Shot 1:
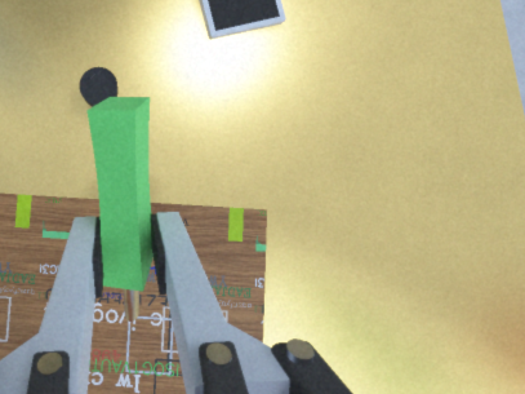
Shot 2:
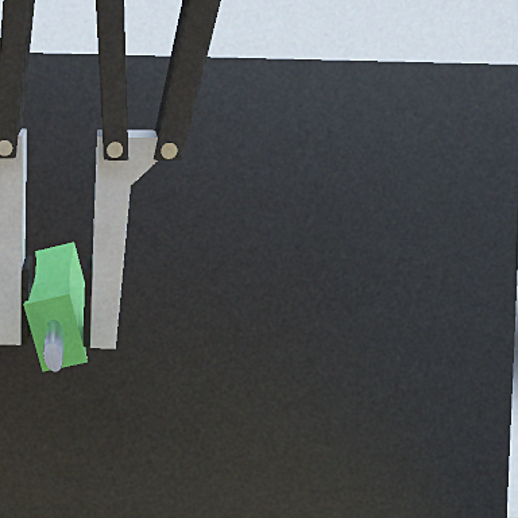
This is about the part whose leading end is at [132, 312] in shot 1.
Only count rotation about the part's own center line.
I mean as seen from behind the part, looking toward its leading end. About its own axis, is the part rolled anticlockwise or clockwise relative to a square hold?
clockwise
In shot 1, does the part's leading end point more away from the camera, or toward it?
away
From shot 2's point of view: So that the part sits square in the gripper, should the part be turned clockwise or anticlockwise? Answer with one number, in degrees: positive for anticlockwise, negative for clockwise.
-16
